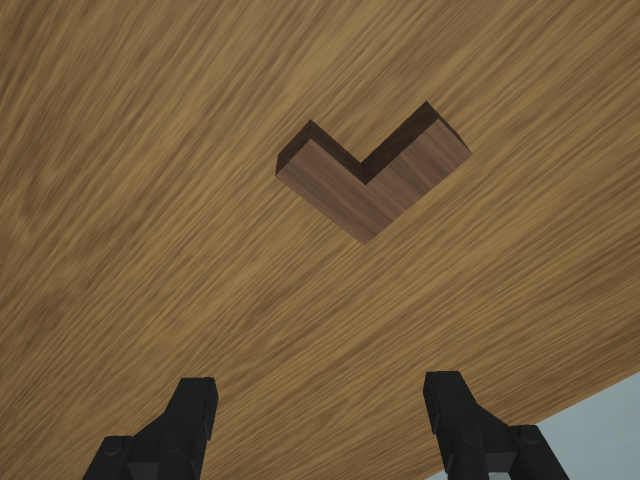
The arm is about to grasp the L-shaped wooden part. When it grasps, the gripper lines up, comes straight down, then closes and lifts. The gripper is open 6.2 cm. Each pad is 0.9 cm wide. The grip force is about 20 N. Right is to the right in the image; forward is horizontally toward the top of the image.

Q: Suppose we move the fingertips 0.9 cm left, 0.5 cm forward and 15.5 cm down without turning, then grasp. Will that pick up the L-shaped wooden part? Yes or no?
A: No

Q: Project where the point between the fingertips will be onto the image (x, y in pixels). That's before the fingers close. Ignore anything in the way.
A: (300, 153)

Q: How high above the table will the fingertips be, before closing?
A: 1.2 cm
